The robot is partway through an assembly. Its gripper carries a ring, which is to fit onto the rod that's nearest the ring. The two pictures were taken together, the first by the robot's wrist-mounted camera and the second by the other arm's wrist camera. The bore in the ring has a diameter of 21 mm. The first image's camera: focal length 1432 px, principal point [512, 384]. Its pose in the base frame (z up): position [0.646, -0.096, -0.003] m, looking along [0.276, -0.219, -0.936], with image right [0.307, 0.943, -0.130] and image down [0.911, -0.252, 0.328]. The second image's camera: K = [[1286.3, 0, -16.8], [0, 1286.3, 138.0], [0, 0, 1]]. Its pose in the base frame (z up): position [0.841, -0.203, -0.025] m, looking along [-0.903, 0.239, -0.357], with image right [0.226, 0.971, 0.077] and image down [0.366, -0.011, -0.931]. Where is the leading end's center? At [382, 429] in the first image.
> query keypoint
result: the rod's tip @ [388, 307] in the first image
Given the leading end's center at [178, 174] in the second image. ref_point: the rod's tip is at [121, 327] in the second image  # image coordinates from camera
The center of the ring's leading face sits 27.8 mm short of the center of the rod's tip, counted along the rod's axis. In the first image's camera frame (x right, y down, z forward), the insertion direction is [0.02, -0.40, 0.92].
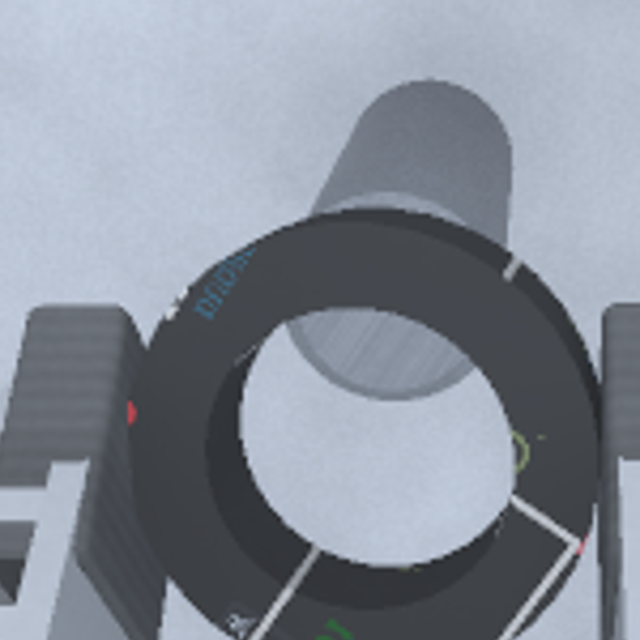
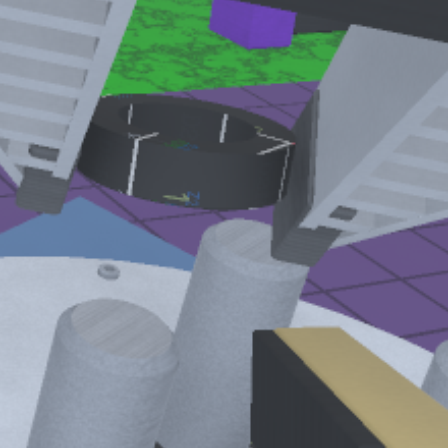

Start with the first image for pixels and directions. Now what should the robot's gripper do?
Swing the ring's back end 7° right and 8° farther from the camera, pivoting on its leading end. Move the ring 2.1 mm left and 1.6 mm farther from the camera. Then slide it straight on.
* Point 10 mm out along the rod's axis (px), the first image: [376, 349]
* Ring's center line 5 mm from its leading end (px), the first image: [368, 448]
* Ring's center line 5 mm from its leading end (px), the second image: [183, 143]
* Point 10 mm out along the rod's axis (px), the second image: [136, 274]
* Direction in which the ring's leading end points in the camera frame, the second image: [-0.11, 0.96, 0.27]
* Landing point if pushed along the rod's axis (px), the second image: [136, 327]
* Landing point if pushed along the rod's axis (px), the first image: [414, 297]
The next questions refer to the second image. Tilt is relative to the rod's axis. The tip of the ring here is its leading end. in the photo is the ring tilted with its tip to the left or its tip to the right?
right
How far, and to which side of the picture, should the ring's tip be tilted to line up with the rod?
6° to the left
